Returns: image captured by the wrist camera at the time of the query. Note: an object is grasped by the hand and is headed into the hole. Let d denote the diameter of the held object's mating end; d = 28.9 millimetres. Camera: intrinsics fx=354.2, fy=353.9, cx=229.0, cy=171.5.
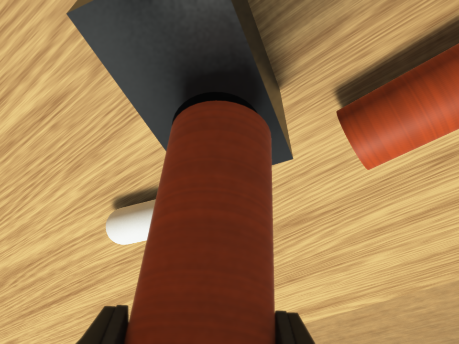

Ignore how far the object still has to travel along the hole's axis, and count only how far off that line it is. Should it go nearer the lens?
No
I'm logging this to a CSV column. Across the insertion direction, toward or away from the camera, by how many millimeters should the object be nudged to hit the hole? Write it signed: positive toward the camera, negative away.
-7
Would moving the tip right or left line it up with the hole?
left
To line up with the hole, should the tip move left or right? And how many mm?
left, 1 mm
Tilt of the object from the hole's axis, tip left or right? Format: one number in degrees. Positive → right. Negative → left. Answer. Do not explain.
3
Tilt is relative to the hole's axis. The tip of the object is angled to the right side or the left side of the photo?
It is angled to the right side.
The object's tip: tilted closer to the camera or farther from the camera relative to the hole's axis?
closer
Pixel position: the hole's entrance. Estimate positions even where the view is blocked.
(216, 130)
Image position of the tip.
(220, 139)
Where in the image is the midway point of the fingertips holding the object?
(201, 326)
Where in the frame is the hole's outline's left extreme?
(172, 129)
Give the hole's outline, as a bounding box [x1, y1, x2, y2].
[172, 91, 261, 163]
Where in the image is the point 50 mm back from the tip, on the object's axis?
(203, 319)
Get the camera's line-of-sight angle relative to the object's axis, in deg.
47 deg
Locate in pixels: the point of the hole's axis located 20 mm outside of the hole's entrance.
(215, 173)
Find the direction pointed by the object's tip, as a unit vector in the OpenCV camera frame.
[0.06, -0.79, 0.61]
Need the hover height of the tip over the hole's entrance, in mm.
13 mm
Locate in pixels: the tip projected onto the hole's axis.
(216, 156)
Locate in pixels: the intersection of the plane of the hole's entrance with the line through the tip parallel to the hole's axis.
(221, 113)
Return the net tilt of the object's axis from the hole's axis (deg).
8 deg
